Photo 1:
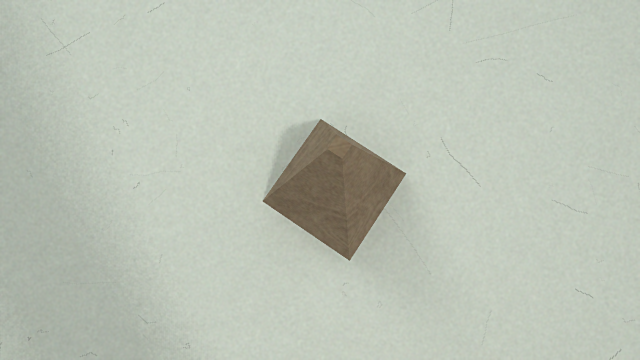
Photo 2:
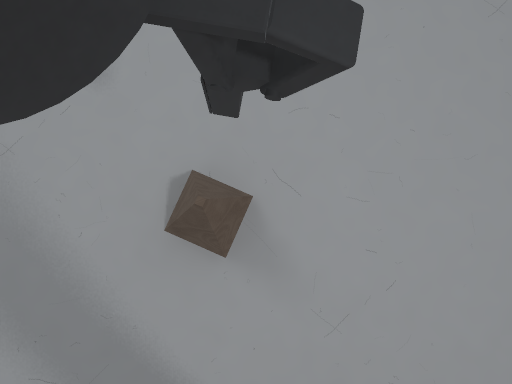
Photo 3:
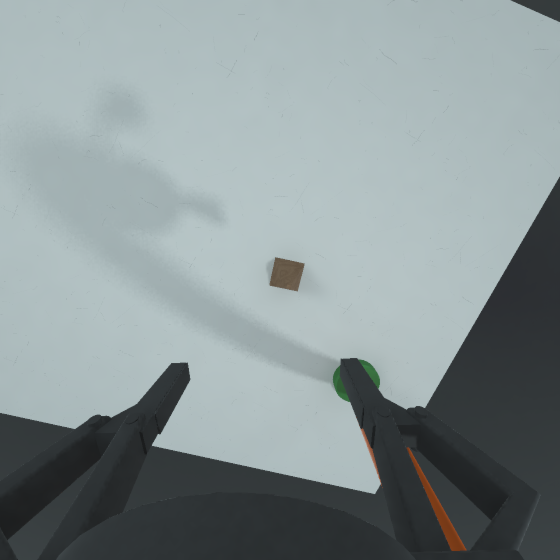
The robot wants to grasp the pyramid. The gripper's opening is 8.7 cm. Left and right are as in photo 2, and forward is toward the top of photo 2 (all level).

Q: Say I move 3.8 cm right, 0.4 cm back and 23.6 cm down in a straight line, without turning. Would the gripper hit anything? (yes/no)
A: no
